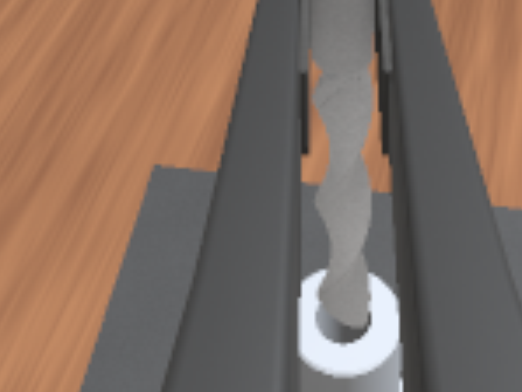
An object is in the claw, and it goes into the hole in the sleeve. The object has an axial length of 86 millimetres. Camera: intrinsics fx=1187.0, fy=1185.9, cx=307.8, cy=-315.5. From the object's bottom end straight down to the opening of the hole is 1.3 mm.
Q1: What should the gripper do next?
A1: It's lined up and straight, so slide it straight in.
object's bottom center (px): (343, 310)
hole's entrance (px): (343, 317)
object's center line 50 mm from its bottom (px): (342, 39)
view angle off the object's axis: 34 degrees
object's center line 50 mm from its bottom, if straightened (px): (342, 39)
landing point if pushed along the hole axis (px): (343, 316)
